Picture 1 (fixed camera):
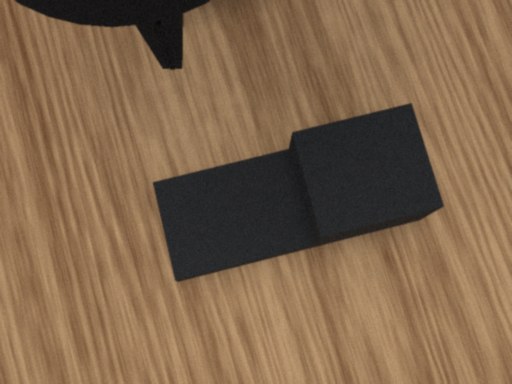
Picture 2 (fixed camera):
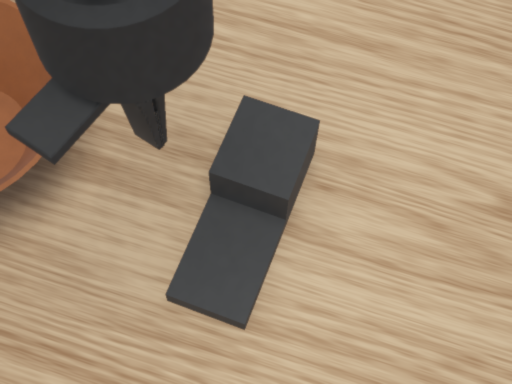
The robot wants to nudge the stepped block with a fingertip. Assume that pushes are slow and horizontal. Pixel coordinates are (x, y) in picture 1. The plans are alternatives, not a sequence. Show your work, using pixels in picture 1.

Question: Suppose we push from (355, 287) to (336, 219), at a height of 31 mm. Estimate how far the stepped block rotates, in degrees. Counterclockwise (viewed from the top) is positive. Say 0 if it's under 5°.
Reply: Center of mass: (324, 189)
The line of the push goes through the center of mass.
That leaves almost no lever to turn it.
Answer: 0

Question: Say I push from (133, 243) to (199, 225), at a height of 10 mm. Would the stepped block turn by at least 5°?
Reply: Center of mass: (324, 189)
The line of the push goes through the center of mass.
That leaves almost no lever to turn it.
Answer: No

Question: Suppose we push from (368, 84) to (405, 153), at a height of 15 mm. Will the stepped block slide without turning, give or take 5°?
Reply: Center of mass: (324, 189)
Looking along the push, its line passes 49 mm left of the center of mass.
Pushing on the left turns it clockwise.
Answer: No

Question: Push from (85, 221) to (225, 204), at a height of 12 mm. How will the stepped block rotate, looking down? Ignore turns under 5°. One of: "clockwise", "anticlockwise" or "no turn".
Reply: Center of mass: (324, 189)
The line of the push goes through the center of mass.
That leaves almost no lever to turn it.
Answer: no turn

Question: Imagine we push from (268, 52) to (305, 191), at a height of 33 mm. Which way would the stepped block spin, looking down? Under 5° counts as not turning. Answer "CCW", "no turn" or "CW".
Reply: Center of mass: (324, 189)
Looking along the push, its line passes 11 mm right of the center of mass.
Pushing on the right turns it counterclockwise.
Answer: CCW
